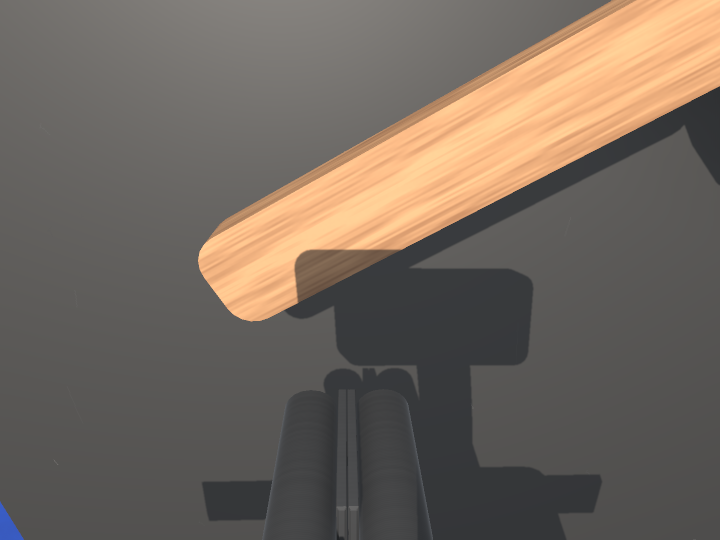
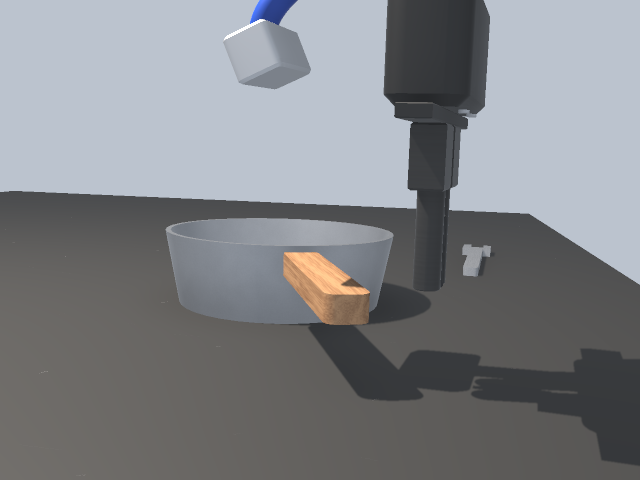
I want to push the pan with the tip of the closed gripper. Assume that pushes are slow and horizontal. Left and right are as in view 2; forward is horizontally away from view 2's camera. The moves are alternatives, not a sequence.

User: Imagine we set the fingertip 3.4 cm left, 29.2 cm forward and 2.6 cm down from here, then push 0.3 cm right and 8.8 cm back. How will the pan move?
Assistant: It slides, and turns clockwise by about 20° (seen from above).

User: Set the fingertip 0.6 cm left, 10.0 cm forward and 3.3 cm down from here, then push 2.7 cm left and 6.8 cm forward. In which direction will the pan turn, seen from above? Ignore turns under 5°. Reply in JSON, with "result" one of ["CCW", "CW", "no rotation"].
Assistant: {"result": "CCW"}

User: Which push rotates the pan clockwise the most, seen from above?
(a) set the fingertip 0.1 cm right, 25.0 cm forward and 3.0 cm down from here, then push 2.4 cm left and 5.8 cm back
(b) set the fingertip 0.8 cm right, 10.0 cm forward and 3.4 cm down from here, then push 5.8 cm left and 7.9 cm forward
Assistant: (a)
